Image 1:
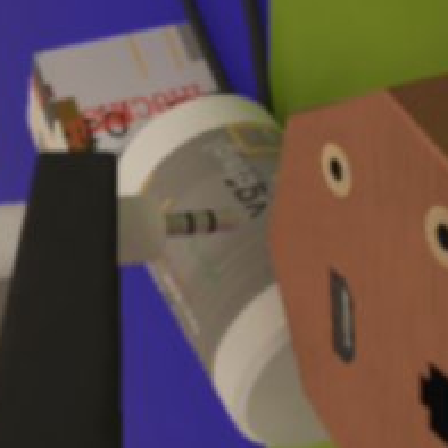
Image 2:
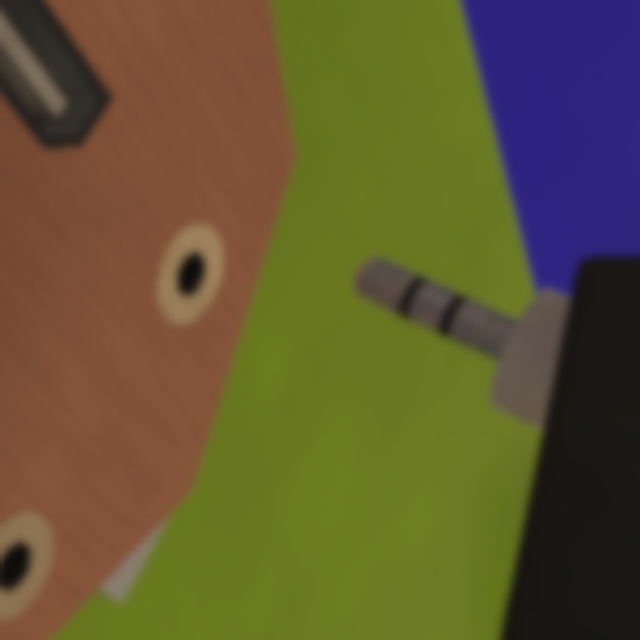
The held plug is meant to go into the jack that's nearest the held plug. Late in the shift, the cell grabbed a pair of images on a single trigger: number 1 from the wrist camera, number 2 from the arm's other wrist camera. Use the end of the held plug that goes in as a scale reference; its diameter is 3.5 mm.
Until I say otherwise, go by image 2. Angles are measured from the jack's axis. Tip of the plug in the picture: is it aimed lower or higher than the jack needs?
higher
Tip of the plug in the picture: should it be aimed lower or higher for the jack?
lower
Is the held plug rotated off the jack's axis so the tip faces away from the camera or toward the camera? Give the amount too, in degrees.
toward, 9°
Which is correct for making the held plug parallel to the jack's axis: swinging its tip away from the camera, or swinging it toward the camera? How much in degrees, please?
away, 9°
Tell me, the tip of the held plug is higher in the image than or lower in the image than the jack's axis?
higher
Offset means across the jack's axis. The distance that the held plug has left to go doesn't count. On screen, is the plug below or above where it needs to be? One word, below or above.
above
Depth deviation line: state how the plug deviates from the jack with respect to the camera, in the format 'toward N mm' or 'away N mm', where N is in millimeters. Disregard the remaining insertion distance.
toward 3 mm
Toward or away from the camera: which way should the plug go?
Away from the camera
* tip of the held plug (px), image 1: x=234, y=219
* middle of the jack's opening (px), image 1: x=336, y=169
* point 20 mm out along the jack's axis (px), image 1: x=217, y=201
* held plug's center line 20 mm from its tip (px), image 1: x=113, y=230
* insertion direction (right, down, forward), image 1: [0.93, -0.24, 0.27]
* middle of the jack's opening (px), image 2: x=190, y=274
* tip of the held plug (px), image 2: x=361, y=273
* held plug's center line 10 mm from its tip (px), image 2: x=475, y=326
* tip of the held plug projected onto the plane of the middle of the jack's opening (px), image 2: x=178, y=225
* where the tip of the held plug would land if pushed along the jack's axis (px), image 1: x=331, y=192
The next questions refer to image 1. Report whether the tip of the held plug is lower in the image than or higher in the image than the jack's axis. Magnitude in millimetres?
lower, 3 mm
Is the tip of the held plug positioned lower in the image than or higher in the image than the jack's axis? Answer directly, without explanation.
lower
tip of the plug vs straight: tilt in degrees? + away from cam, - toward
+10°
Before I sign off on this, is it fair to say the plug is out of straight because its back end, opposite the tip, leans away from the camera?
No
